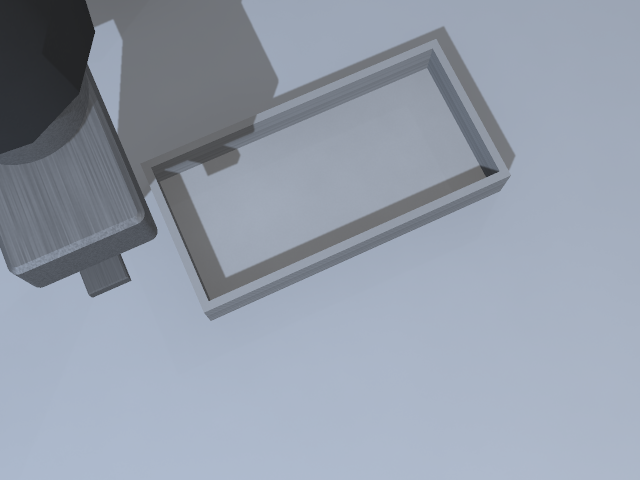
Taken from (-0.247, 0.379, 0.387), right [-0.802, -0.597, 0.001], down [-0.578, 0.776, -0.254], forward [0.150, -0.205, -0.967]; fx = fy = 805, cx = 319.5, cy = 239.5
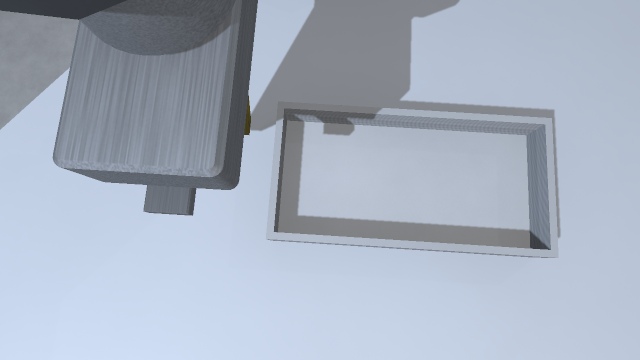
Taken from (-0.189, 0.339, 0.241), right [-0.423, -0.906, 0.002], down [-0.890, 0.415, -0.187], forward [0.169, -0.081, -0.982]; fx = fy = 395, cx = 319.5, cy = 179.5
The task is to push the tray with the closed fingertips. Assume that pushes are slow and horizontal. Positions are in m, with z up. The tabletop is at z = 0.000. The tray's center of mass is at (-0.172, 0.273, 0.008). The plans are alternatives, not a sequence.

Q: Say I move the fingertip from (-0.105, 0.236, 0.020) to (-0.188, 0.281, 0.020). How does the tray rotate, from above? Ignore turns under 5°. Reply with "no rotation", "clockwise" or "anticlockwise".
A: no rotation

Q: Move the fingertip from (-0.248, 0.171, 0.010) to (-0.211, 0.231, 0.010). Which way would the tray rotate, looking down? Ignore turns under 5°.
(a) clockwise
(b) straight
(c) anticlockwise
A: b

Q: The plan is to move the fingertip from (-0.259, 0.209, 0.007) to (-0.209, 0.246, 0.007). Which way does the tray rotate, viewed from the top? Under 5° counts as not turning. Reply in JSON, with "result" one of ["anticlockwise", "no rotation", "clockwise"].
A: {"result": "no rotation"}

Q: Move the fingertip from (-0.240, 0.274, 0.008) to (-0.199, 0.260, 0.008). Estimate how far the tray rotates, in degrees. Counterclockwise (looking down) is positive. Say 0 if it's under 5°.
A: 12

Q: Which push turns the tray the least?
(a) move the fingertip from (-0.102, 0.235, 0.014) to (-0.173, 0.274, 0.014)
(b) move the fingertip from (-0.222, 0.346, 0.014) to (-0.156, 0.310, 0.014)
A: (a)

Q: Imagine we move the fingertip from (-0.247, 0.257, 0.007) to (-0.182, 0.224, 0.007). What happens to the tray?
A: It slides, and turns counterclockwise by about 35° (seen from above).

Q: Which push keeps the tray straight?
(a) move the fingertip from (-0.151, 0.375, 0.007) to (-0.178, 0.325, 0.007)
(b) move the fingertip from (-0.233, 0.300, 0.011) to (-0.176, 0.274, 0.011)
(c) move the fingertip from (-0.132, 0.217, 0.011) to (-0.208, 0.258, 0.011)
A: (b)

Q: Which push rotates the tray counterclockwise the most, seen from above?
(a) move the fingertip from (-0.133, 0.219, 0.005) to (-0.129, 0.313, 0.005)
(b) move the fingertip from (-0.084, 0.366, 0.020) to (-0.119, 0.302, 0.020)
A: (a)

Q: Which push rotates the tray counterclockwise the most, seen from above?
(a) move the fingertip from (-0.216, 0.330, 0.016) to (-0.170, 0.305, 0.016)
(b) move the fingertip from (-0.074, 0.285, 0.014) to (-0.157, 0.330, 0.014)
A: (b)
